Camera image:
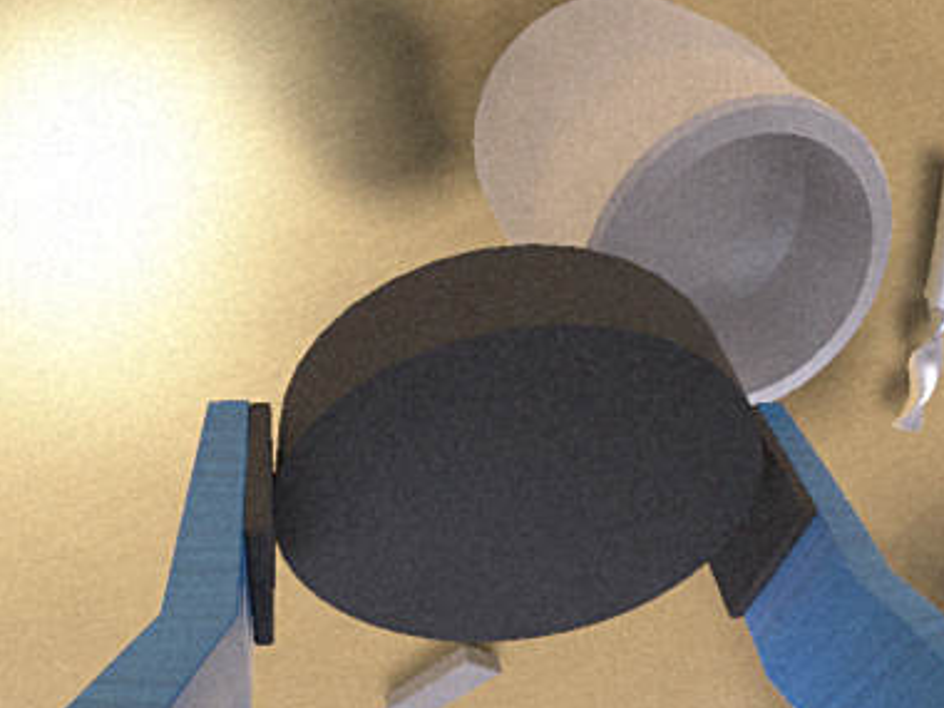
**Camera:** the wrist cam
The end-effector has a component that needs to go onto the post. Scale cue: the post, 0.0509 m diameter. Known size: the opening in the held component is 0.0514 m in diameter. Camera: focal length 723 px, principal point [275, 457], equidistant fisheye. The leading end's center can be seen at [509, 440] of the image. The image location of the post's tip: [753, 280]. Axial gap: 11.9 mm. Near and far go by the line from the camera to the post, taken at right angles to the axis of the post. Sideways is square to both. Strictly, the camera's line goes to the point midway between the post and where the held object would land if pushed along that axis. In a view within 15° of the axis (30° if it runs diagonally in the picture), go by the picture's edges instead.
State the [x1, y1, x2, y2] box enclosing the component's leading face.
[280, 242, 725, 566]
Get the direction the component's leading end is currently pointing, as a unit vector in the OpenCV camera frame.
[0.07, -0.75, 0.66]
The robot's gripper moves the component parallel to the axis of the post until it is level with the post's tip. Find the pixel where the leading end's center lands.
[489, 377]
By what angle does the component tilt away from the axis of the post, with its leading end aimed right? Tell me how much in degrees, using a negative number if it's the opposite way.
5
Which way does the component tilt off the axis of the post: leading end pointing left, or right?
right
